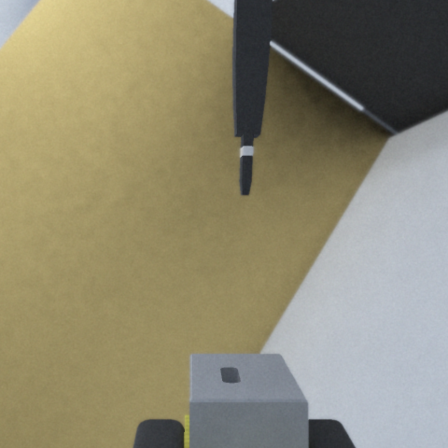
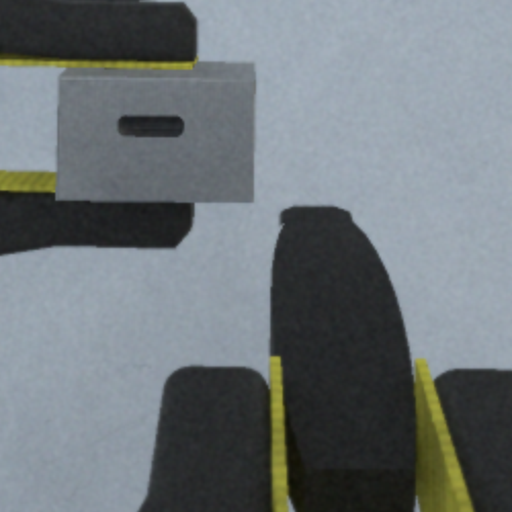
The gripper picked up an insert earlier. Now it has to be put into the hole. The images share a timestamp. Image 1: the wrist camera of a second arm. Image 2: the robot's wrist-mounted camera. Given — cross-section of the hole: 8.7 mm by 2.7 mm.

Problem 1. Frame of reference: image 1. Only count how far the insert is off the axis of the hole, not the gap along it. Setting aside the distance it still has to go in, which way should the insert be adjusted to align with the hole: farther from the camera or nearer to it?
Nearer
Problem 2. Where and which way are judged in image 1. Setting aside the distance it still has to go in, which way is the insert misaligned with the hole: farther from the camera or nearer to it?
Farther
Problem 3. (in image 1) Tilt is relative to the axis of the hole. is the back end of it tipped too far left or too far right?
right
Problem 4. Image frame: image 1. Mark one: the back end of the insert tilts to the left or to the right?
right
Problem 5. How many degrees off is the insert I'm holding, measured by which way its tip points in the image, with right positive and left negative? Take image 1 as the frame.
-2.5°
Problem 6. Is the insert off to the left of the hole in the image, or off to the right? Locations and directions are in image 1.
It's off to the right.
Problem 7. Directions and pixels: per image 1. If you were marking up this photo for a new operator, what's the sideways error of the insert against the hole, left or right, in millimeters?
Right, 2.6 mm
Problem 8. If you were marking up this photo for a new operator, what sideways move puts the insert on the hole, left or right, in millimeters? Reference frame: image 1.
Left, 2.6 mm
